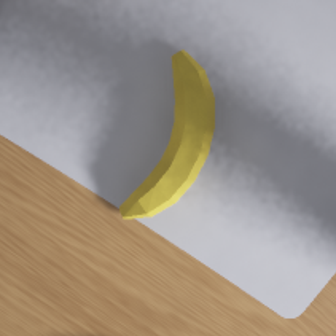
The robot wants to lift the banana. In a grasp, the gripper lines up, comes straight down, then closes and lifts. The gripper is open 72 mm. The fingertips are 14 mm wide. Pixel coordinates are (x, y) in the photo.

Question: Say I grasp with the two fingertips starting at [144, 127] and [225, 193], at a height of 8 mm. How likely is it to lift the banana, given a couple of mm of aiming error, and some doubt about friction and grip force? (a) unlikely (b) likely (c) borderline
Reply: b
